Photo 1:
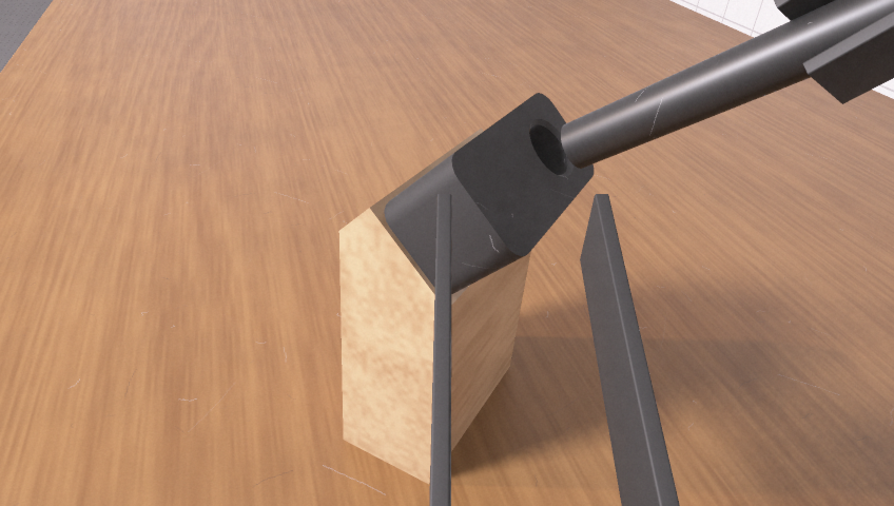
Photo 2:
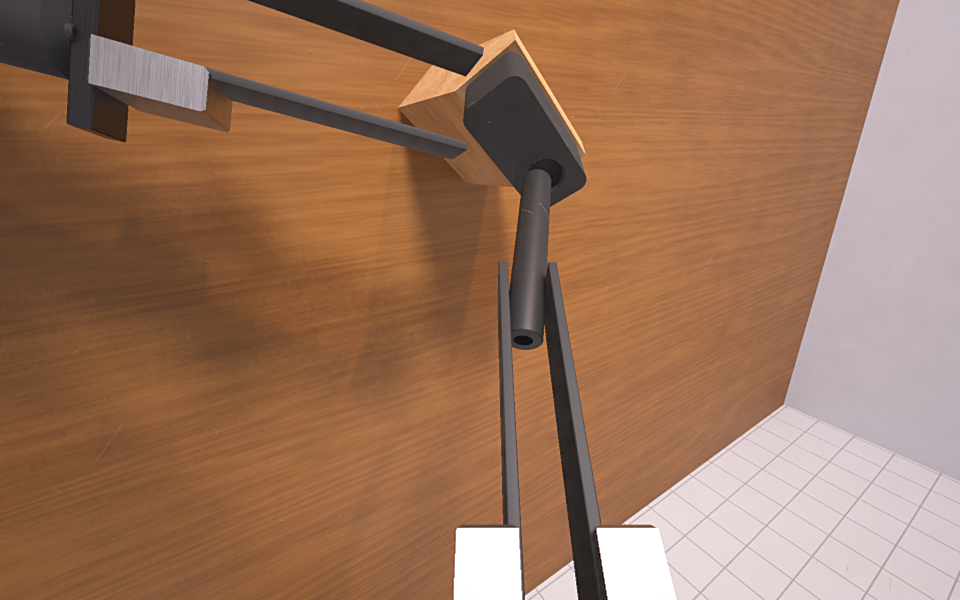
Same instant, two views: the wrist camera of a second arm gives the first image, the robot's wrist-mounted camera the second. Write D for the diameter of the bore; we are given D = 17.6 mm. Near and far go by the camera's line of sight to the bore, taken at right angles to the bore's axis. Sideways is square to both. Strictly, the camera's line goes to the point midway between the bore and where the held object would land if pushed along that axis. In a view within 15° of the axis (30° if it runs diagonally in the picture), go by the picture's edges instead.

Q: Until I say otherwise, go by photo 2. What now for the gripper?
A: Tilt the grasped tube's tail end 8° right and 2° towards the camera, pivoting on its tip. Shift the grasped tube 4.5 mm right and 3.7 mm away from the camera. Then slide it straight in.
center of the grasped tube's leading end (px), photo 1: [574, 146]
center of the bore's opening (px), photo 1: [552, 147]
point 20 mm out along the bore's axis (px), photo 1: [604, 113]
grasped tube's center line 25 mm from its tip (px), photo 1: [653, 112]
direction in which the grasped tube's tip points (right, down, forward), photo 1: [-0.73, 0.25, 0.64]
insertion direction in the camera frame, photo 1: [-0.66, 0.38, 0.65]
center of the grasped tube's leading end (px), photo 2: [536, 181]
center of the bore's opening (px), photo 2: [545, 176]
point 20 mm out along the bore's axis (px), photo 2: [549, 199]
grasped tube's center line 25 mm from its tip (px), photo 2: [533, 216]
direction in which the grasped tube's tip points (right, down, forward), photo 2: [0.13, -0.80, 0.59]
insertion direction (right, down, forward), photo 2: [0.00, -0.76, 0.65]
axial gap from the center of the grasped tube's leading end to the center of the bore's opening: 9.0 mm
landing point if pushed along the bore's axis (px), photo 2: [535, 171]
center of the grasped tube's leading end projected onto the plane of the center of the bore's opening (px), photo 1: [551, 160]
